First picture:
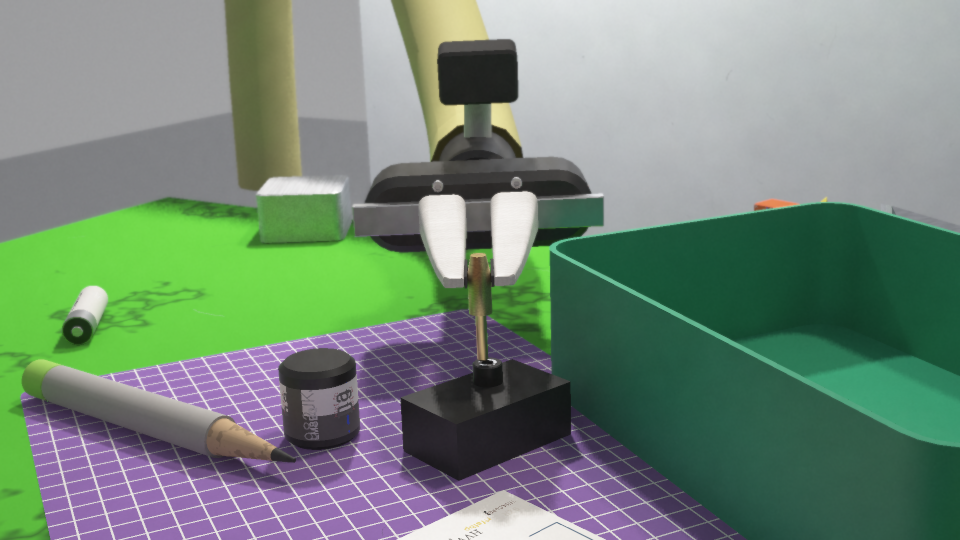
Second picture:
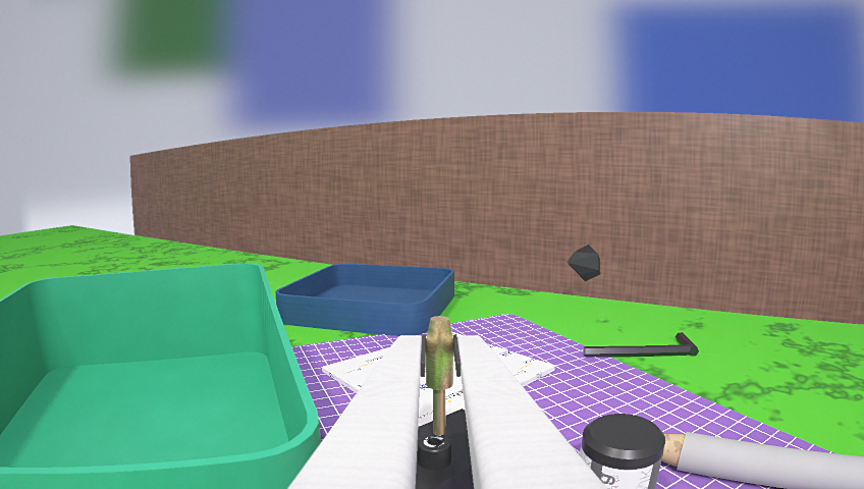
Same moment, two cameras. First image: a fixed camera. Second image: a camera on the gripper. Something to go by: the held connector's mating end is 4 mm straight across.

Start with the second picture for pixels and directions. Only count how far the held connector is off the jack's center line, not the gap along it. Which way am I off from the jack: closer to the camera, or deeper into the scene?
Deeper into the scene.
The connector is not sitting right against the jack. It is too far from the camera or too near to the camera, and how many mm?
Too far from the camera, by 1.9 mm.
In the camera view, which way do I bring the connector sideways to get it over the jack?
To the left
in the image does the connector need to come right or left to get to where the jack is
left
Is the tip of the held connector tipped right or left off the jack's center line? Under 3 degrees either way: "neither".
neither
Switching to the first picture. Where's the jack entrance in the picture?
(487, 362)
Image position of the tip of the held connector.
(482, 359)
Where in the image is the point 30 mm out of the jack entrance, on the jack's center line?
(484, 283)
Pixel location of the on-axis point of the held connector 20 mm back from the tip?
(480, 307)
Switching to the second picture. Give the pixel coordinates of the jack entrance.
(434, 441)
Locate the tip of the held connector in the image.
(439, 433)
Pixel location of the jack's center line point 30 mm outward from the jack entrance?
(433, 356)
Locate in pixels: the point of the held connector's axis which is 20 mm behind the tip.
(439, 378)
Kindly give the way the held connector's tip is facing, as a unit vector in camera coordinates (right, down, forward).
[0.00, 0.99, 0.16]
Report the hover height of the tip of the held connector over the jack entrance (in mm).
1.9 mm
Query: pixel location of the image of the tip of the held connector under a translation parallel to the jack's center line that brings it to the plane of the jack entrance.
(439, 438)
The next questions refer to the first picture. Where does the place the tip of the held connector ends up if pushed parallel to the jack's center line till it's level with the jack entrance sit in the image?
(483, 364)
